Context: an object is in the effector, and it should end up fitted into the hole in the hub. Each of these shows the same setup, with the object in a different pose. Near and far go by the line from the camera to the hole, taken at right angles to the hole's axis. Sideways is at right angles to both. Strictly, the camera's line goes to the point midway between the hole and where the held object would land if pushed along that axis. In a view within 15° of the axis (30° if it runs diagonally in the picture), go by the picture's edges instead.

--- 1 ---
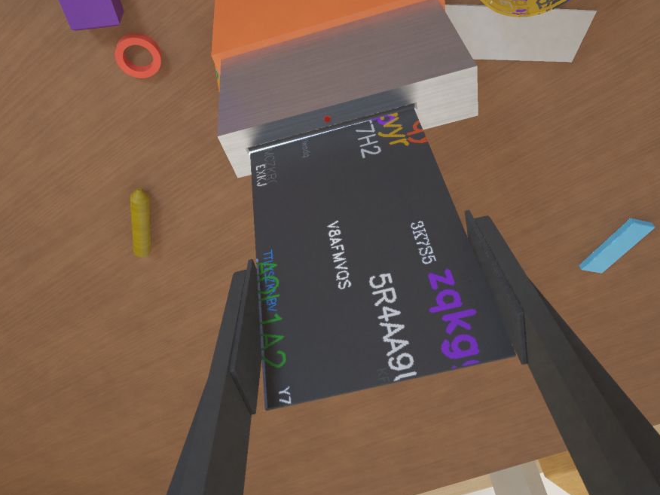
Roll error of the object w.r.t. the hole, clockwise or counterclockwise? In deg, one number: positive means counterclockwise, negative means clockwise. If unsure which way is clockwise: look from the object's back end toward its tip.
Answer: 0
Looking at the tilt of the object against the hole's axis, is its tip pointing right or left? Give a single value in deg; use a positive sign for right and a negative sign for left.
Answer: -1
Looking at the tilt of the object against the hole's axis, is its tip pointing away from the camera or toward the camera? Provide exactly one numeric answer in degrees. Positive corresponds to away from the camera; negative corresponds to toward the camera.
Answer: -1

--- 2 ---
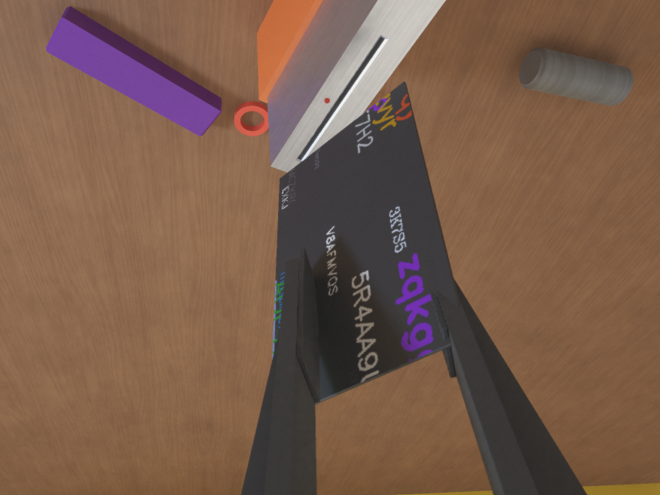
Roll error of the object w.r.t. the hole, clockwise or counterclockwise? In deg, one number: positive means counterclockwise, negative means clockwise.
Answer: -15
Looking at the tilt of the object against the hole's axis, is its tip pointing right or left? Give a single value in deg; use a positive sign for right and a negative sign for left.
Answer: +4

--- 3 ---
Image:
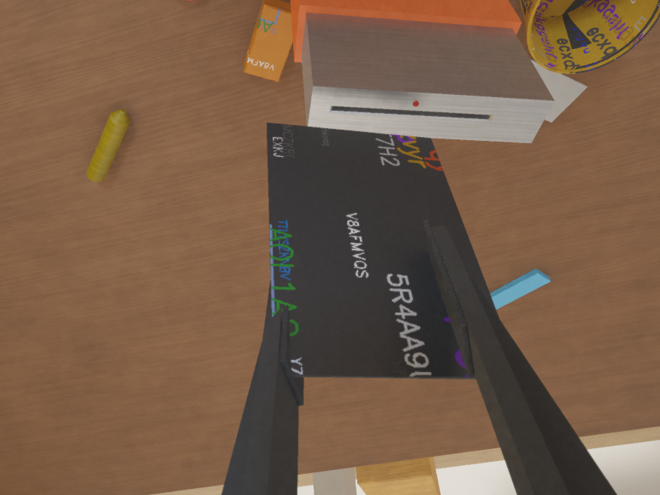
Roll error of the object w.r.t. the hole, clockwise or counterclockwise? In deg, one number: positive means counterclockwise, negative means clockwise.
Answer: -3
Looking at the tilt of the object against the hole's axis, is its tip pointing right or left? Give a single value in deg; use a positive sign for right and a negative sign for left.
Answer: -2
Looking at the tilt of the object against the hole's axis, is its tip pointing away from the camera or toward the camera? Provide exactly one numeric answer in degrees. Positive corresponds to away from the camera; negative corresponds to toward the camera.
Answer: +3

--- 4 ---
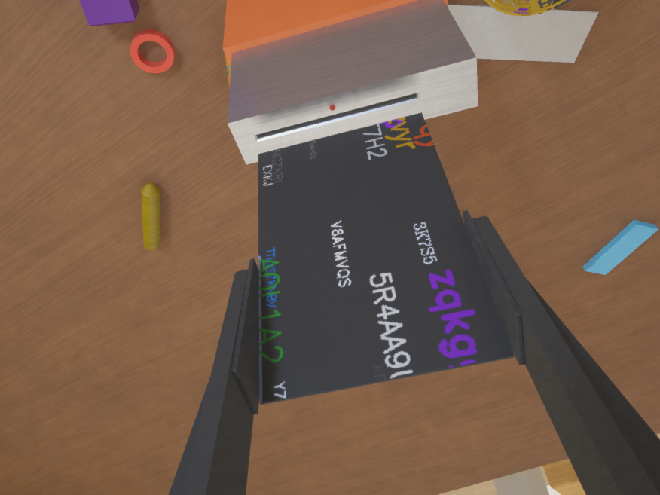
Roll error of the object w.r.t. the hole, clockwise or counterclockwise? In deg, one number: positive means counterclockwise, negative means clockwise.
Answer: 0
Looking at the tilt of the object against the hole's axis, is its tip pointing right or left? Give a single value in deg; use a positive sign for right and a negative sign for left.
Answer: 0
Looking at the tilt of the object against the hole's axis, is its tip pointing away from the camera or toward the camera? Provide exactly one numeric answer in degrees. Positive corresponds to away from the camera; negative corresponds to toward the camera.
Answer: 0

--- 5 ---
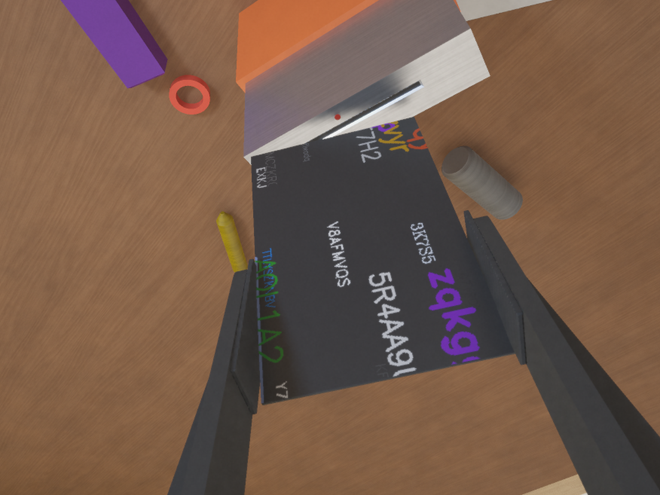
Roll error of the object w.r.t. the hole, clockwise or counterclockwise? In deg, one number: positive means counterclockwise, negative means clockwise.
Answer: -20
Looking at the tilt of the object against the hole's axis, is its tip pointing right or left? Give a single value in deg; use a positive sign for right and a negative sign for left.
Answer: -2
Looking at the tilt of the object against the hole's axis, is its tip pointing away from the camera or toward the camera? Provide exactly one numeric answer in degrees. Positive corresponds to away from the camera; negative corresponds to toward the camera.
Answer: +1

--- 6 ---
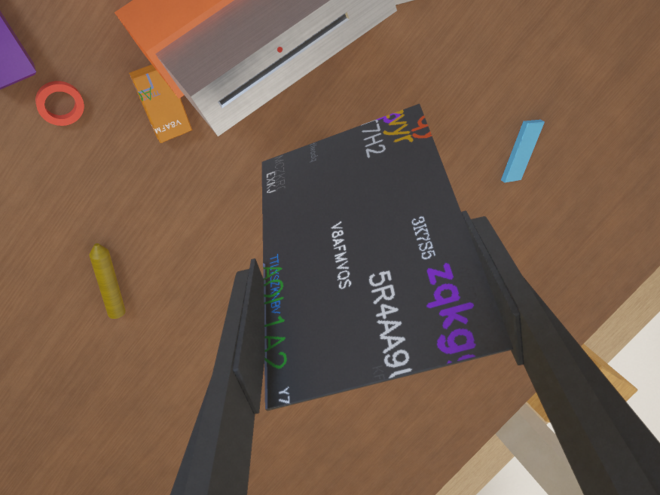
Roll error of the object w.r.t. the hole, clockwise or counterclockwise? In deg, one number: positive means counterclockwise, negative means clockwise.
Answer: 0
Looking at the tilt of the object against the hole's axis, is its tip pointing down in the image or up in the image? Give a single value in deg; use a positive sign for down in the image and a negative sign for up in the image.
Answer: -22
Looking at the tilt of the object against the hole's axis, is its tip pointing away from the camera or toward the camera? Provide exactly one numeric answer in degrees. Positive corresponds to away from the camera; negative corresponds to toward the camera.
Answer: +11

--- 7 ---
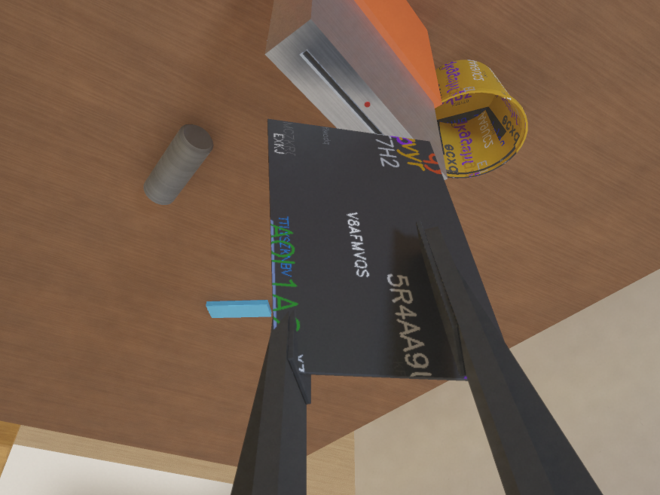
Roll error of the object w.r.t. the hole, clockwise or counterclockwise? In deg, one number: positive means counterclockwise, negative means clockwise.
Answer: +38
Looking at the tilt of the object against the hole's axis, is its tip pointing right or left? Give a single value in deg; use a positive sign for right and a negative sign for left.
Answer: -7
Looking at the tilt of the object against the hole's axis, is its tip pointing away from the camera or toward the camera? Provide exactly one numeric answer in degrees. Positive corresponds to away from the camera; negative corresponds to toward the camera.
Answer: +3

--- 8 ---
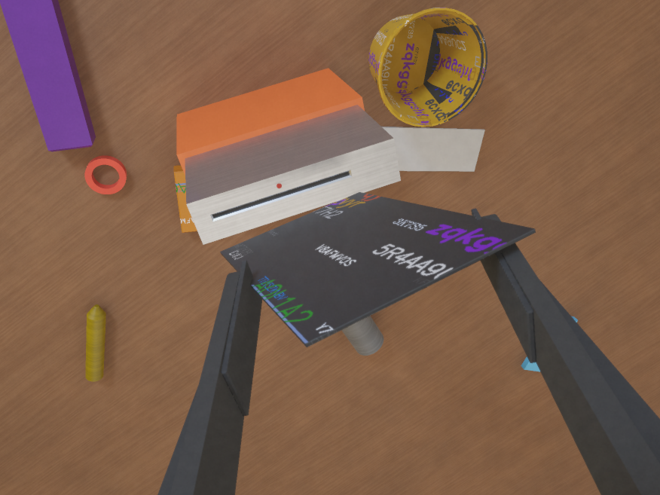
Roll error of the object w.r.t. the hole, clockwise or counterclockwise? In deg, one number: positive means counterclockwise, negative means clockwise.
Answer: +1
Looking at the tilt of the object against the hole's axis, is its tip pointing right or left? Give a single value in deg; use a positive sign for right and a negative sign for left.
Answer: -13
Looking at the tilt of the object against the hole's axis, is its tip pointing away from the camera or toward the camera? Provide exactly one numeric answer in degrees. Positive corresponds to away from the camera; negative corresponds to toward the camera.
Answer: +15
